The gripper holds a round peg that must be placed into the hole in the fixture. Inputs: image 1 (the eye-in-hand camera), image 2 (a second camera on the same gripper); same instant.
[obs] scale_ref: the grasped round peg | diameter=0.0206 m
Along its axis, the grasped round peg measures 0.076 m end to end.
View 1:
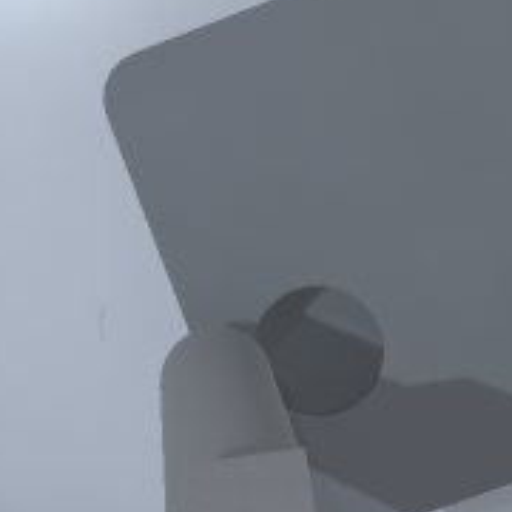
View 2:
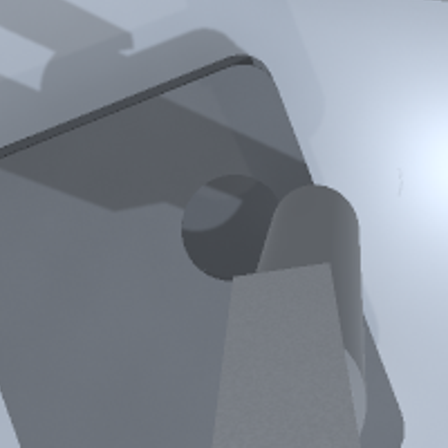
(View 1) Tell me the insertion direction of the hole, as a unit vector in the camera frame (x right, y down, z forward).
[0.04, -0.01, 1.00]
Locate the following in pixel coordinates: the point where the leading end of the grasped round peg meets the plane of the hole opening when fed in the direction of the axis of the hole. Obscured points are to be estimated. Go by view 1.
(219, 360)
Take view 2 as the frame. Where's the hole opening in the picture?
(233, 227)
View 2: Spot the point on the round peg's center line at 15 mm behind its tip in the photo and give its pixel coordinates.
(312, 250)
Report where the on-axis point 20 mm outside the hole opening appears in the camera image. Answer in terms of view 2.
(234, 256)
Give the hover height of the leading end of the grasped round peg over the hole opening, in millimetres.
8.7
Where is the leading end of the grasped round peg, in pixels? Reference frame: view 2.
(315, 227)
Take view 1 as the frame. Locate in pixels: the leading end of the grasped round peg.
(215, 378)
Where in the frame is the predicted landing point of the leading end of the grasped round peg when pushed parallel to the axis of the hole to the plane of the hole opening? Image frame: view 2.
(311, 215)
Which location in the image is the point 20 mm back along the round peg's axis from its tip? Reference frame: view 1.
(224, 423)
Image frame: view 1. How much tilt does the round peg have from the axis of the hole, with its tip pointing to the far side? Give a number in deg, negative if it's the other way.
+1.3
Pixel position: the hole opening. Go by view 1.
(318, 350)
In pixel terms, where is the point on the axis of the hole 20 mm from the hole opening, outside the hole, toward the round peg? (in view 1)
(320, 392)
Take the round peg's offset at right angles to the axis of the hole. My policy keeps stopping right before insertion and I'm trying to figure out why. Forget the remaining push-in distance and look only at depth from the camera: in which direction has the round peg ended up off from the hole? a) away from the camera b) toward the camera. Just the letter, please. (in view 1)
a
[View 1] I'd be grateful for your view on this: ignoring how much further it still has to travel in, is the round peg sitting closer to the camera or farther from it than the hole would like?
farther
